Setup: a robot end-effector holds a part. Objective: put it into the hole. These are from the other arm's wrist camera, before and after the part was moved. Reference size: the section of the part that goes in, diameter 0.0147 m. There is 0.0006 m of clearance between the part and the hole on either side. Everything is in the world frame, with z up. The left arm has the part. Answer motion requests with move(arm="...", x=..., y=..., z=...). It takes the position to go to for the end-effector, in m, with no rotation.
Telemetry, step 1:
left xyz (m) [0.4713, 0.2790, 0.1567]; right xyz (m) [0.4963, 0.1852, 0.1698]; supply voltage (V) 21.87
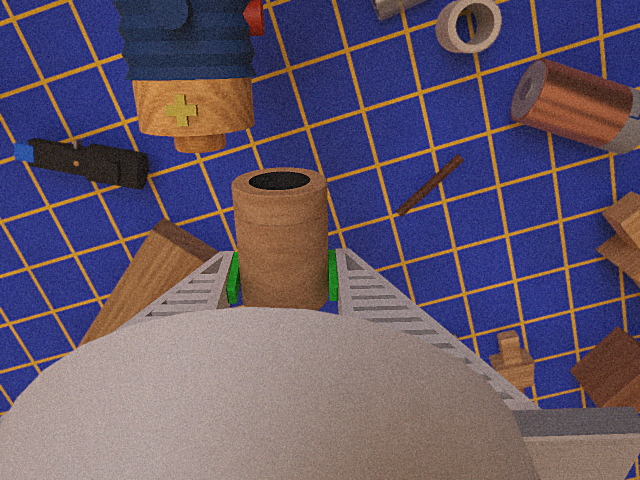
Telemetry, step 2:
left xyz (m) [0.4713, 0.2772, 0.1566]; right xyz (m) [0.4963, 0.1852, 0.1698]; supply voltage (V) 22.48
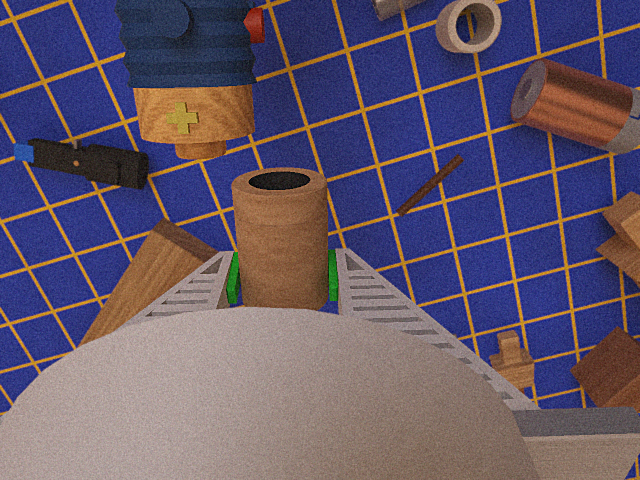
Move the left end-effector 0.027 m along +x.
move(arm="left", x=0.4983, y=0.2772, z=0.1566)

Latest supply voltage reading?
22.48 V
